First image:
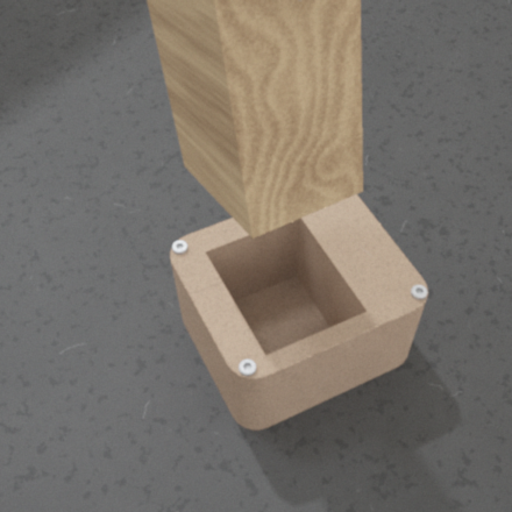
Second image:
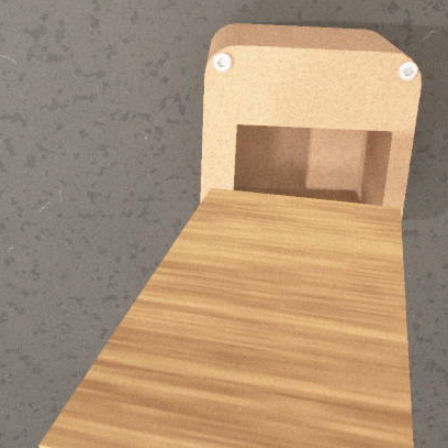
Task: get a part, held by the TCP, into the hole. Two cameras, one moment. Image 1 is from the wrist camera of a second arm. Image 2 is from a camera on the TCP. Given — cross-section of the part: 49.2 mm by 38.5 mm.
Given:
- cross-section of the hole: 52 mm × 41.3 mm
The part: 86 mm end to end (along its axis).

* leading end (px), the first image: (269, 179)
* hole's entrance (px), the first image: (283, 280)
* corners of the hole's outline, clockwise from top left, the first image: (205, 251), (299, 215), (367, 311), (265, 355)
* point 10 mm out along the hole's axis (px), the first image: (284, 264)
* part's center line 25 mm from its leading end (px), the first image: (260, 106)
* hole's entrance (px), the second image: (309, 184)
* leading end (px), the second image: (299, 262)
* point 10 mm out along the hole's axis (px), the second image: (313, 197)
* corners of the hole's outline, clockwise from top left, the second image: (236, 124), (392, 131), (377, 241), (231, 235)
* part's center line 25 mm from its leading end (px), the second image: (285, 319)
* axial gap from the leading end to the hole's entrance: 45.9 mm
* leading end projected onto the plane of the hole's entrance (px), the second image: (285, 188)
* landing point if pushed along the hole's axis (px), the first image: (269, 267)

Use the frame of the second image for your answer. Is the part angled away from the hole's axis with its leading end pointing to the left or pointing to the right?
right

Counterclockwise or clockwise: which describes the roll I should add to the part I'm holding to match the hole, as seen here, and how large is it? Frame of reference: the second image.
Clockwise, 3°.

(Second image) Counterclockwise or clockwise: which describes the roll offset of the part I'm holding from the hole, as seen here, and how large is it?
Counterclockwise, 3°.

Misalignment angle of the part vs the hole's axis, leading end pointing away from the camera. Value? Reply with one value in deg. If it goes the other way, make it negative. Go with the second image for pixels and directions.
4

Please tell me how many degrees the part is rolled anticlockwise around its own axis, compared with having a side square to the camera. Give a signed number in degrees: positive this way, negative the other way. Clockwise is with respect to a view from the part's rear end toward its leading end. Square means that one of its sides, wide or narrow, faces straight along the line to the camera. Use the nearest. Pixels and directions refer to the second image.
10

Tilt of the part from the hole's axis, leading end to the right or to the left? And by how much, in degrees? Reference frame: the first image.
6 degrees right

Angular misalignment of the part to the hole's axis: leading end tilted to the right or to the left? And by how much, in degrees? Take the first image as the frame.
6 degrees right
